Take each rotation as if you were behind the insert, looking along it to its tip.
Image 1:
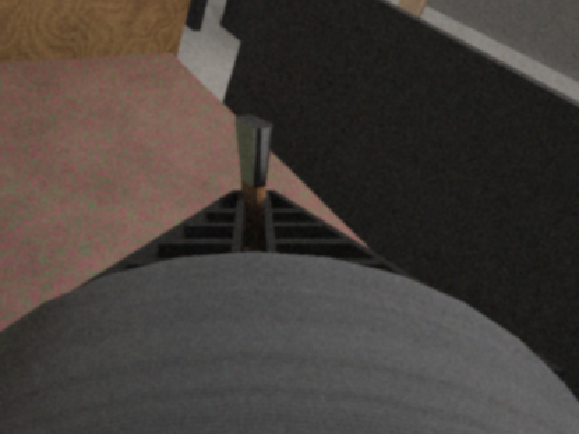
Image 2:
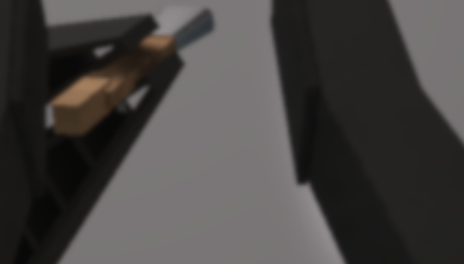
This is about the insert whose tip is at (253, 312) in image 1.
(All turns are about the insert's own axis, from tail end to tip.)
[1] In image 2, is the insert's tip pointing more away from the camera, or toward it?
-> Toward

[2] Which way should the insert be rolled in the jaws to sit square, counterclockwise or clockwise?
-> Clockwise
